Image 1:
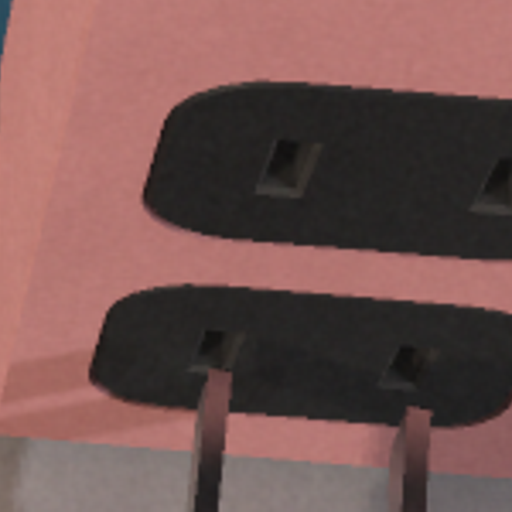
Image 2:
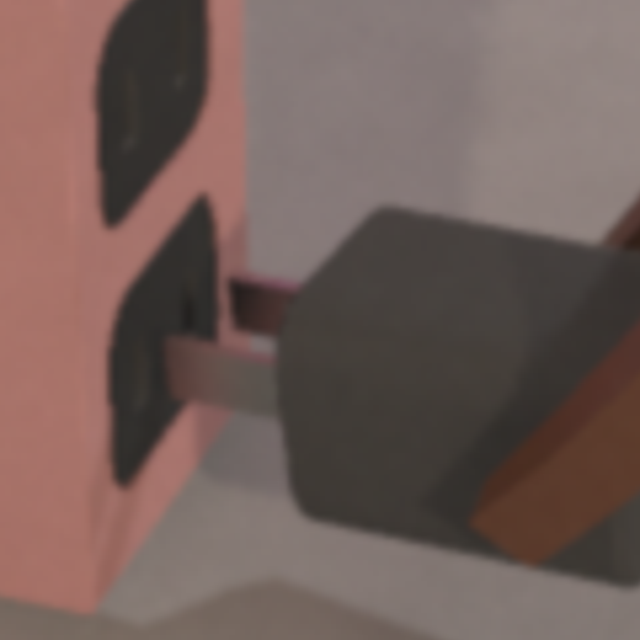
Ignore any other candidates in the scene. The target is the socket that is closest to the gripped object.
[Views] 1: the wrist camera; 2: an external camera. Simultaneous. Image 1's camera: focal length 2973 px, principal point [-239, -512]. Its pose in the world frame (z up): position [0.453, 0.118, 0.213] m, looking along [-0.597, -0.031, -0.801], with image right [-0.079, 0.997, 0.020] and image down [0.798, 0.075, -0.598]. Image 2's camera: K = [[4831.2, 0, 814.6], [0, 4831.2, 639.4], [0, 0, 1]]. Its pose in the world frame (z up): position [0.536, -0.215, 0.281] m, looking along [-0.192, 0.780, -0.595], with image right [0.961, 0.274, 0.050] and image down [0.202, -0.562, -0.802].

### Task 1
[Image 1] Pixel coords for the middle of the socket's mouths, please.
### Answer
[311, 360]
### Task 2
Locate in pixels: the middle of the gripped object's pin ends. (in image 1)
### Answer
[312, 405]
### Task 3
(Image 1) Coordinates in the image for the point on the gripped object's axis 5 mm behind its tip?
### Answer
[306, 478]
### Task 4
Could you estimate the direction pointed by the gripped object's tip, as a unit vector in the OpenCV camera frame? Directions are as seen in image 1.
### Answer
[0.20, -0.73, 0.66]
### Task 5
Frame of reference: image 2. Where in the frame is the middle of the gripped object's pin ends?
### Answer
[199, 332]
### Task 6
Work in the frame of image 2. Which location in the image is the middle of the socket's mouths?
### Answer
[165, 340]
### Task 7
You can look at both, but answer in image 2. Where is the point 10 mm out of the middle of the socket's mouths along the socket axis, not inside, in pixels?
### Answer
[261, 360]
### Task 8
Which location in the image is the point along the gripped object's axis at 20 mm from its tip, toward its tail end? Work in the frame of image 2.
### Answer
[382, 369]
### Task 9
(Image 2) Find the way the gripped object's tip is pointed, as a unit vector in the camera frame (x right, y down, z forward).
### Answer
[-0.92, -0.20, 0.33]
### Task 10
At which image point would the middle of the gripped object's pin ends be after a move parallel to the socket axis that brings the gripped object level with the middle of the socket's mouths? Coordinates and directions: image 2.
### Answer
[162, 324]
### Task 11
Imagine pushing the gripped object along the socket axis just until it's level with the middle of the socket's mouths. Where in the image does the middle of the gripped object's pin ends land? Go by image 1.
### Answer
[310, 348]
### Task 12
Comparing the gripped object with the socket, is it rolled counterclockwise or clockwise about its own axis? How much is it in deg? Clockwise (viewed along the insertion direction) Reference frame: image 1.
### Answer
1° counterclockwise
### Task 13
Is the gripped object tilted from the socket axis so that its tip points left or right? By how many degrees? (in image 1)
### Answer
6° right
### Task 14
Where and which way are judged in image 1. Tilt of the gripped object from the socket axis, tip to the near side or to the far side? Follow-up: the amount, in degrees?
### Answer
6° to the far side
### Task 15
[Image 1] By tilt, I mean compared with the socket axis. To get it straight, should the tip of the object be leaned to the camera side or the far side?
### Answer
Lean it 6° to the camera side.
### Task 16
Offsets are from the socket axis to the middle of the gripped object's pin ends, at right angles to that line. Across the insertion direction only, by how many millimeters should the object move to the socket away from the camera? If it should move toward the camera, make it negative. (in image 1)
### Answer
+2.2 mm
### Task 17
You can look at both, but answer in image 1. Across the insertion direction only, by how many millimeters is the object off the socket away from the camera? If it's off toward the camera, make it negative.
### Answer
-2.2 mm
